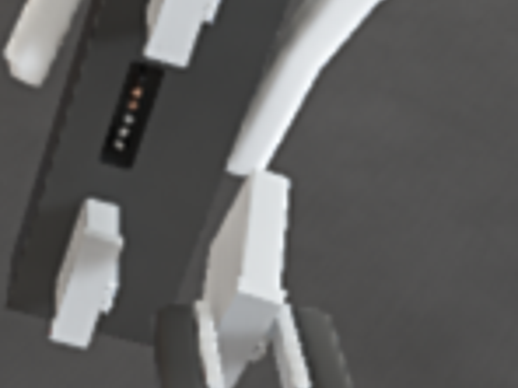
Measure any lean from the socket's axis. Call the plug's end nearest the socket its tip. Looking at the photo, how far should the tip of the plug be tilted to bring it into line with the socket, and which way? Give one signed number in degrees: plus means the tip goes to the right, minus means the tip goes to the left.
-12°
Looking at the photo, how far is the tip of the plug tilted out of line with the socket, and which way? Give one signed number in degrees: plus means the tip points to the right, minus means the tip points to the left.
12°
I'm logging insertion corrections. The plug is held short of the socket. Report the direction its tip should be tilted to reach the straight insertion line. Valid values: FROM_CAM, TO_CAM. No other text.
FROM_CAM
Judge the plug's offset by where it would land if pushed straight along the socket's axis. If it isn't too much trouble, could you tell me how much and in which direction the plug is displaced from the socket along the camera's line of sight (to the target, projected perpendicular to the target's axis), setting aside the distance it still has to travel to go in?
6.0 mm away from the camera
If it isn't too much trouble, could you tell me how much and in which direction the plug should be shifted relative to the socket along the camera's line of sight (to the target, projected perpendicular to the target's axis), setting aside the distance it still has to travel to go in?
6.0 mm toward the camera
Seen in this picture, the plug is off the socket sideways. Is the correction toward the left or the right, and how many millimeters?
Toward the left, 12.6 mm
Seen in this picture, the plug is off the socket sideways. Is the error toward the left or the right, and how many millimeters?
Toward the right, 12.6 mm
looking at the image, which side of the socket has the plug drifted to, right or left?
right
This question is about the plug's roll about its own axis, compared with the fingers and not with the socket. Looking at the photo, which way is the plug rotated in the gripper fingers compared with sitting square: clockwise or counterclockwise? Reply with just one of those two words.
clockwise
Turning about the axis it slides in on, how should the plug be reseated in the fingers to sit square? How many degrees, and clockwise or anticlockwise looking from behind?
14 degrees anticlockwise
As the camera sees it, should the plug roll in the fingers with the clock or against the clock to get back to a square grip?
against the clock
